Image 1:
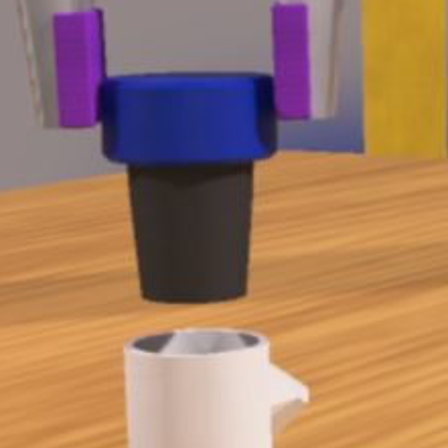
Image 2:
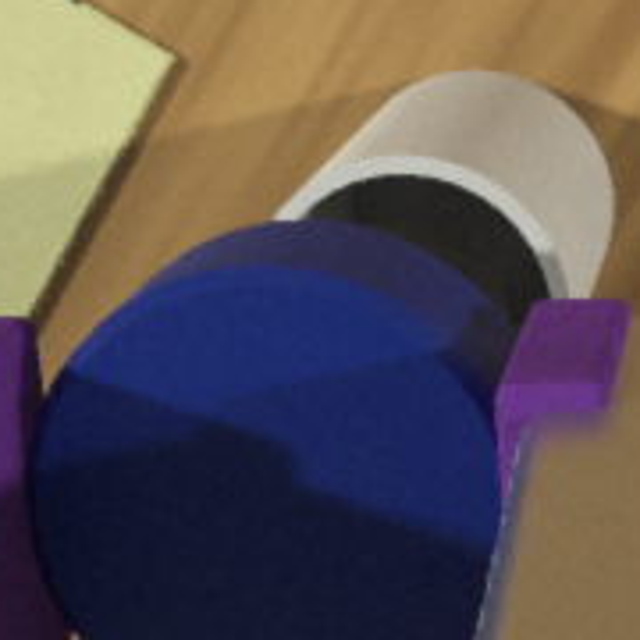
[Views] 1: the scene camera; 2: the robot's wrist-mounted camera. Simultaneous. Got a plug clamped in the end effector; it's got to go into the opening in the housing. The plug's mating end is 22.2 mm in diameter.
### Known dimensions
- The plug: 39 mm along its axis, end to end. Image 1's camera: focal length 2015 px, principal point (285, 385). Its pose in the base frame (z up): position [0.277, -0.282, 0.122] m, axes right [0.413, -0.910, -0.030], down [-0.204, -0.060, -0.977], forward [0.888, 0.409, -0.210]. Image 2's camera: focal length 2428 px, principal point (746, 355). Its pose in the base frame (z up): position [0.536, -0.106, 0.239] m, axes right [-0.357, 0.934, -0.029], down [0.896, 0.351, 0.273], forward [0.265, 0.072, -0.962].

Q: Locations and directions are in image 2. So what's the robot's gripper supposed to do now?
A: It's lined up and straight, so guide it straight in.
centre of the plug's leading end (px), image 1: (194, 295)
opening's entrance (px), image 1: (196, 342)
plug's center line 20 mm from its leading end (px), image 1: (191, 184)
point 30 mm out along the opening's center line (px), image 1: (189, 176)
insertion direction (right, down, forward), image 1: [0.03, 0.98, 0.21]
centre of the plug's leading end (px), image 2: (389, 344)
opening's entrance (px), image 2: (408, 316)
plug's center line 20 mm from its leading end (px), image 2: (336, 423)
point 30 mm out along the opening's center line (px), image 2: (335, 430)
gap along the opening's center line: 9 mm
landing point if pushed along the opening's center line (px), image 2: (407, 314)
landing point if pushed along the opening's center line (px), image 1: (196, 342)
